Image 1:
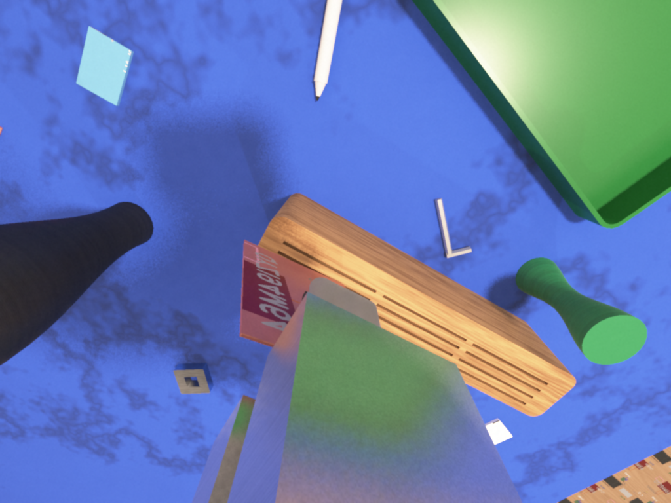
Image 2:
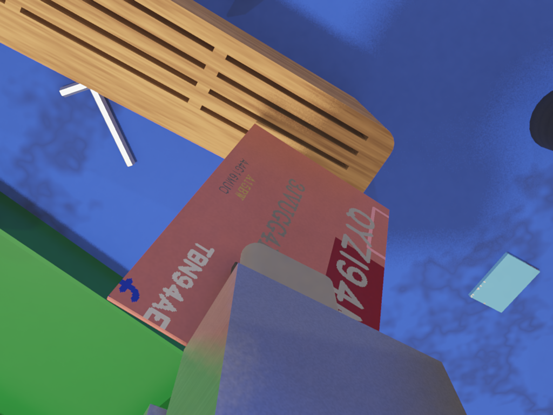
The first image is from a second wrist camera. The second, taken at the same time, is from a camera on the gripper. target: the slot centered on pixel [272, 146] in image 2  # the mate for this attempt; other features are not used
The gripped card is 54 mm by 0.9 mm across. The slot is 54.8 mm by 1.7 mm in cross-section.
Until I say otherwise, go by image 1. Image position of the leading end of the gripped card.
(296, 263)

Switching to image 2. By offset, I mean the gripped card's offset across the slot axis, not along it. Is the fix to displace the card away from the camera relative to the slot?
No

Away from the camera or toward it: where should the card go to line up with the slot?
Toward it

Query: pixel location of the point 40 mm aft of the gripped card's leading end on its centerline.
(296, 233)

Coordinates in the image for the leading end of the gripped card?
(322, 167)

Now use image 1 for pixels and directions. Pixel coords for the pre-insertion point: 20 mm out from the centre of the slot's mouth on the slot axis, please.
(328, 286)

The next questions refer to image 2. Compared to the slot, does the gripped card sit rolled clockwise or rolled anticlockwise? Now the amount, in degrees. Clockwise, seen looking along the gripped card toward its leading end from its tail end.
0.0 degrees

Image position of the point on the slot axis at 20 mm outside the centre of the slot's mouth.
(275, 165)

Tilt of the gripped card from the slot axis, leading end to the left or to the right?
Right

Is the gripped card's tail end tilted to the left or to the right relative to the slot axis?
Left

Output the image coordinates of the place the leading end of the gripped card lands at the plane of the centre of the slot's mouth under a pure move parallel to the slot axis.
(319, 160)

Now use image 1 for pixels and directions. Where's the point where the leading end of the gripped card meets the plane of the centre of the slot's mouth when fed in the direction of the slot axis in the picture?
(298, 257)

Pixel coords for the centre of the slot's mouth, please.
(330, 267)

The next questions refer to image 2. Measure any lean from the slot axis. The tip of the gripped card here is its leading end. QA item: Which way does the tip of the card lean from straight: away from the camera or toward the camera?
The tip leans 1.5° toward the camera.

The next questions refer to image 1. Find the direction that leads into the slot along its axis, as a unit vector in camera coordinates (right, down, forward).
[0.04, -0.38, 0.93]

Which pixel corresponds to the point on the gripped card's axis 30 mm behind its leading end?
(306, 286)

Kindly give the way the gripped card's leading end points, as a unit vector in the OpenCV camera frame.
[-0.25, -0.26, 0.93]

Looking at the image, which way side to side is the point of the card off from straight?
Left

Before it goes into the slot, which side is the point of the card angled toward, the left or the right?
It's angled toward the left.
